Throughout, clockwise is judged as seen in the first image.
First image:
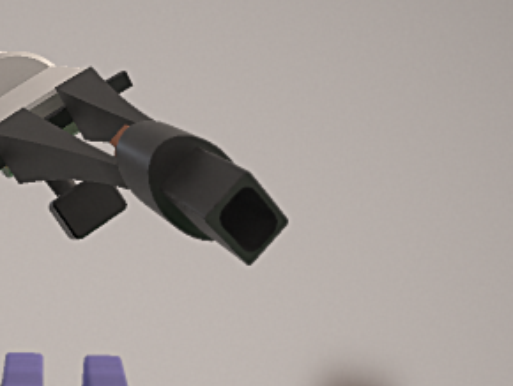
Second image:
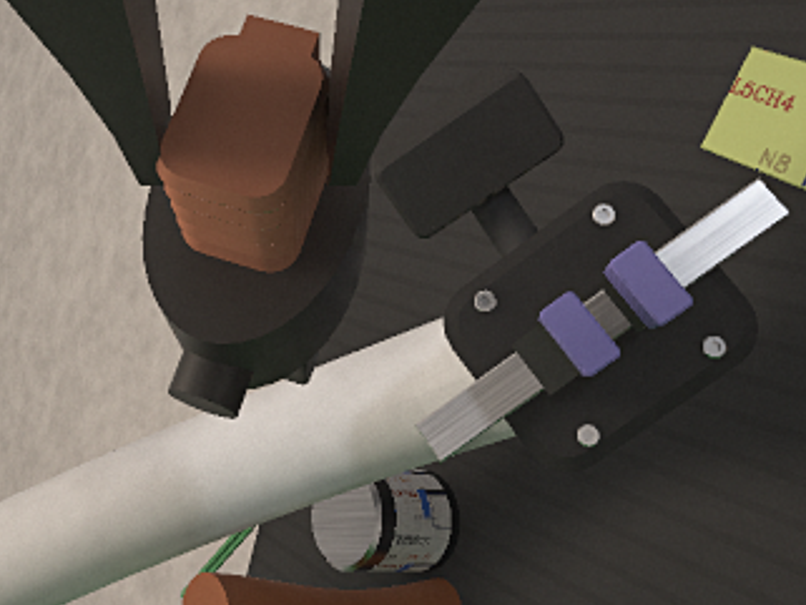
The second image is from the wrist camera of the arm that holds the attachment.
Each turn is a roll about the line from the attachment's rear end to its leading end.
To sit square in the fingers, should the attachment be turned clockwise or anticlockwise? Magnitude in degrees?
Clockwise, 19°

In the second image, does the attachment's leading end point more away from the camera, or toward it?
Away

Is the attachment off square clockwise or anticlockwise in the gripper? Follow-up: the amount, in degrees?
Anticlockwise, 19°
